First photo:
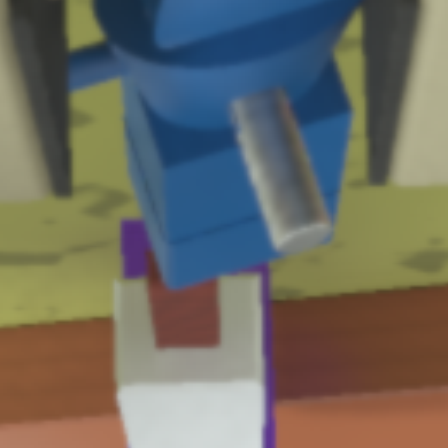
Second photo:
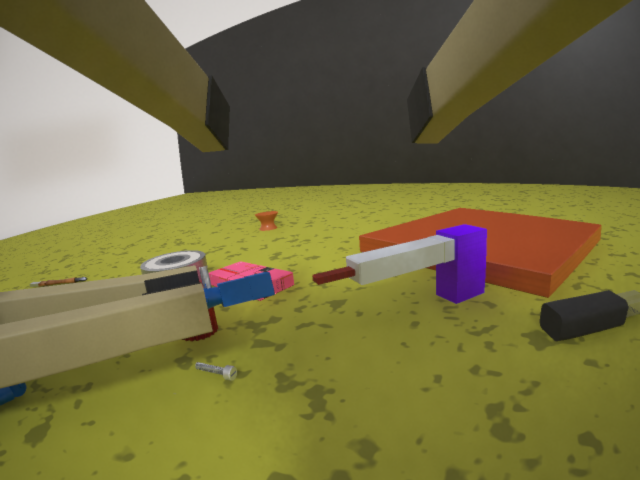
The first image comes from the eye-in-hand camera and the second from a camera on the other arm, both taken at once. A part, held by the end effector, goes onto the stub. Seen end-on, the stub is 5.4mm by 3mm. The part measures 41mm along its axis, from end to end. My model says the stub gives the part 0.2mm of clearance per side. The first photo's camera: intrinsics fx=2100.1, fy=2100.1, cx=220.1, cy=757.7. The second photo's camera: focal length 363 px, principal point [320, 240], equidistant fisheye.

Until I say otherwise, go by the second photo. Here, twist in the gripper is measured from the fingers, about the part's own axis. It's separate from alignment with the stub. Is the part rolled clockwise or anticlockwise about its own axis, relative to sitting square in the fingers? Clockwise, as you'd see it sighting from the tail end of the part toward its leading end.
Anticlockwise
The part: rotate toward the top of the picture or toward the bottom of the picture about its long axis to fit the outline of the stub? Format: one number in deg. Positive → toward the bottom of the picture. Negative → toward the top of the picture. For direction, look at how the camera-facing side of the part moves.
+16
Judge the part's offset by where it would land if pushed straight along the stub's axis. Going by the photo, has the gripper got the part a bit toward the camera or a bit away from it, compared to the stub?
A bit away from the camera, 3 mm.
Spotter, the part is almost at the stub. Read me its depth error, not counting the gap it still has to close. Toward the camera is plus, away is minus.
-3 mm
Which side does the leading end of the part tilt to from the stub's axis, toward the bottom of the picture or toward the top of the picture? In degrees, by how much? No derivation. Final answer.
1 deg up
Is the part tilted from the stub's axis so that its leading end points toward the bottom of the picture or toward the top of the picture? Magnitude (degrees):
1 deg up
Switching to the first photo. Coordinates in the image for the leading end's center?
[230, 203]
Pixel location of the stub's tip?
[181, 265]
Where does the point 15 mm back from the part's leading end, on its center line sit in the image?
[233, 109]
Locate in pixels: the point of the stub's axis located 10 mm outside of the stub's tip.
[177, 221]
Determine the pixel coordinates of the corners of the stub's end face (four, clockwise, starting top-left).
[151, 253], [211, 251], [212, 278], [151, 280]
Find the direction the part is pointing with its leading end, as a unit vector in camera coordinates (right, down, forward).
[-0.01, 0.11, 0.99]
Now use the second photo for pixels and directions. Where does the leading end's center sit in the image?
[269, 282]
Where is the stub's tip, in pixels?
[314, 279]
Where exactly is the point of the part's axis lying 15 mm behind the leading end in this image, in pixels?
[233, 291]
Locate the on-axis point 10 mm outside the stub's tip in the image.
[291, 285]
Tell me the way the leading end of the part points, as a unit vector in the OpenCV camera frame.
[0.91, -0.21, 0.35]
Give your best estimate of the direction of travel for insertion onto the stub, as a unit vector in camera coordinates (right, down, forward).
[0.91, -0.18, 0.38]
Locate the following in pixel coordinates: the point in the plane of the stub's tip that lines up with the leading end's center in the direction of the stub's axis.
[310, 273]
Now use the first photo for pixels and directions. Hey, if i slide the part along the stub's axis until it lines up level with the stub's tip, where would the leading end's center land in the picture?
[232, 285]
